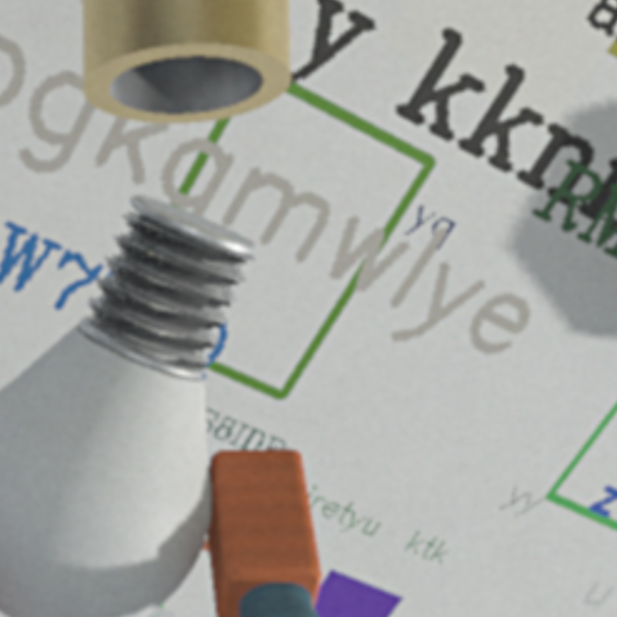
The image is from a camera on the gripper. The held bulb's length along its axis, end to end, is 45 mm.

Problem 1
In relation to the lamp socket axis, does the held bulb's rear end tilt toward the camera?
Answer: No
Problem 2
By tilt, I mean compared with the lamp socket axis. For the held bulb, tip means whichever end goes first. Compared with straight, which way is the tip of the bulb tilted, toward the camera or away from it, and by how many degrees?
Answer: Toward the camera, 21°
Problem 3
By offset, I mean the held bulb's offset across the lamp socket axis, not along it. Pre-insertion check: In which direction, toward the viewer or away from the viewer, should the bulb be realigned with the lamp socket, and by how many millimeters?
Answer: Away from the viewer, 1.7 mm
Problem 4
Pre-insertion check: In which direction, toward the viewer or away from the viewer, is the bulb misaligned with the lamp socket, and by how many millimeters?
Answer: Toward the viewer, 1.7 mm
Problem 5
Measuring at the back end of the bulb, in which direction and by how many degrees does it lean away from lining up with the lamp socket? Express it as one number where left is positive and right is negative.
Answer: +25°
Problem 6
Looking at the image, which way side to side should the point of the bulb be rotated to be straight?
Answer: Left
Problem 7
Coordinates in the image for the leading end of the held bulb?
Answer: (196, 219)
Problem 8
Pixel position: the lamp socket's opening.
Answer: (186, 86)
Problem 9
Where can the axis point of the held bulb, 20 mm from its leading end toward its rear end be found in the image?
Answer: (116, 406)
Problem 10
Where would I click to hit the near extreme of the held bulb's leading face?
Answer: (186, 221)
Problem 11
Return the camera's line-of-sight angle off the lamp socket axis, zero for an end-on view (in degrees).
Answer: 69
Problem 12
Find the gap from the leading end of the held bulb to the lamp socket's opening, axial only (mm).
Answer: 13.9
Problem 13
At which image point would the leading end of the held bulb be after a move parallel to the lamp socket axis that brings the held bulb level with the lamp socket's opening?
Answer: (194, 79)
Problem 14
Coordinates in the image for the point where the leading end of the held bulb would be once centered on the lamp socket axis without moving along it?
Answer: (188, 225)
